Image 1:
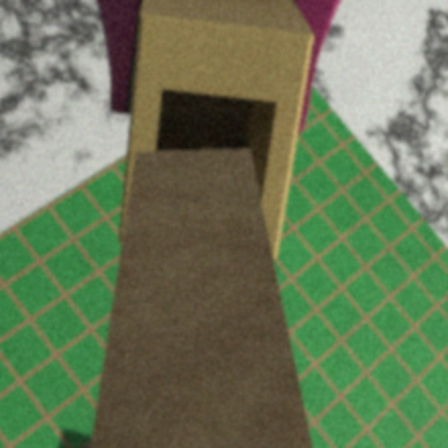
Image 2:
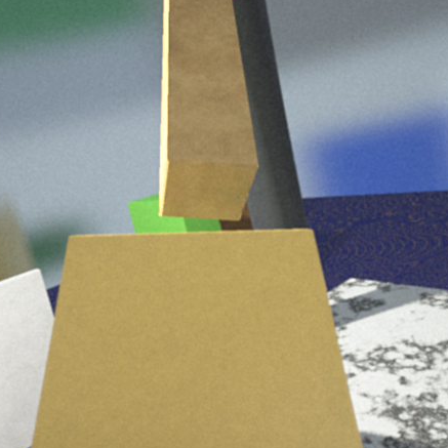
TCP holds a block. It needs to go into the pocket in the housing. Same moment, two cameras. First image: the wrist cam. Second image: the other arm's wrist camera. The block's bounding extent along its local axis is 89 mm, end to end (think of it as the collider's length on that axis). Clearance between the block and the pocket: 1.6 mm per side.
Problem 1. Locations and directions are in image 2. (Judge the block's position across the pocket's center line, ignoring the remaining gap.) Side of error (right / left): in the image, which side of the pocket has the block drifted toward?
Right

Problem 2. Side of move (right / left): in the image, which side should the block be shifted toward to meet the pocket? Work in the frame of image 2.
Left
